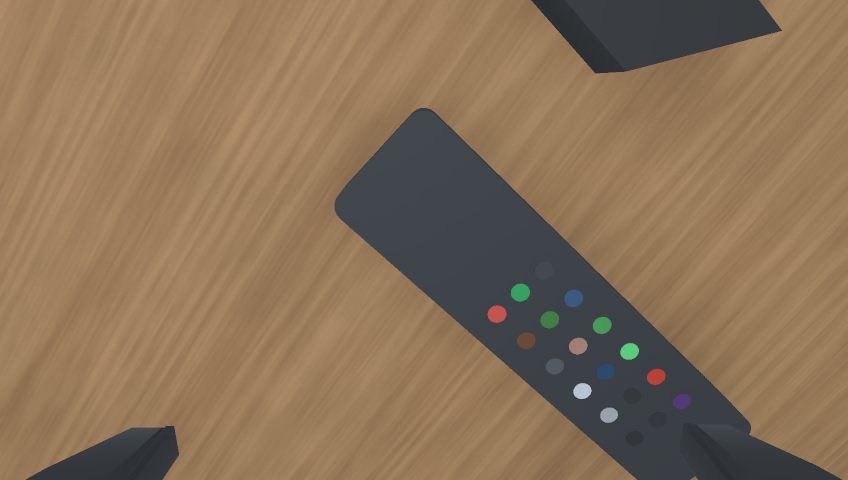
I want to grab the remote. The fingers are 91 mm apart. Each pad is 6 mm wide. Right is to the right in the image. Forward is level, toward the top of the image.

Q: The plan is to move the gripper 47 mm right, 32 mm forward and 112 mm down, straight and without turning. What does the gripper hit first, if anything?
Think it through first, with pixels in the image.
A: Path of the gripper's tip: [428, 438] to [553, 165]
Height above the table: 117 mm to 5 mm
After 111 mm, a finger hits the remote at [413, 192].
Answer: The remote
